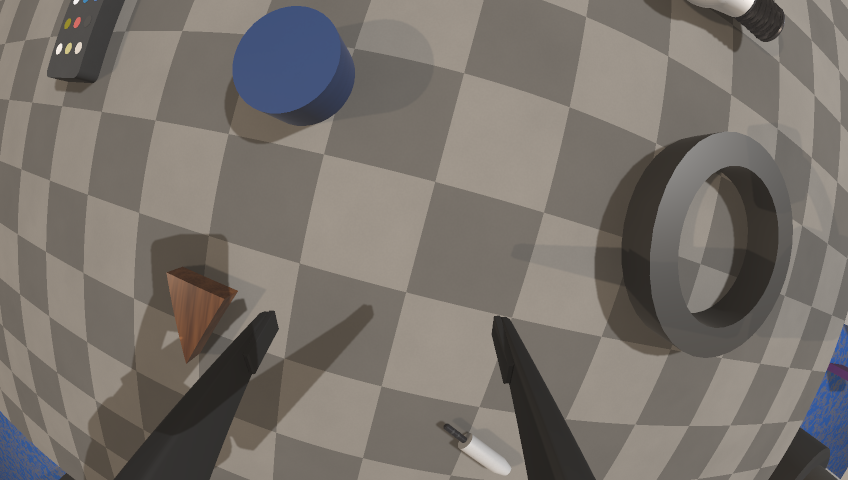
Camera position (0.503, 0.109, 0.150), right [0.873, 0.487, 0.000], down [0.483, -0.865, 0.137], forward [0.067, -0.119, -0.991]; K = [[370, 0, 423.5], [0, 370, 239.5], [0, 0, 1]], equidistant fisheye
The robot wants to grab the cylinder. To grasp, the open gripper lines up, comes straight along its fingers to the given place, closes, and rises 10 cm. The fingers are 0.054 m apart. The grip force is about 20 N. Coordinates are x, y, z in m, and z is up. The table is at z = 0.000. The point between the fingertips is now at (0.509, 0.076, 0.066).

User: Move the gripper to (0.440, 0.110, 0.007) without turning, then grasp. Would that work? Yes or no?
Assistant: No
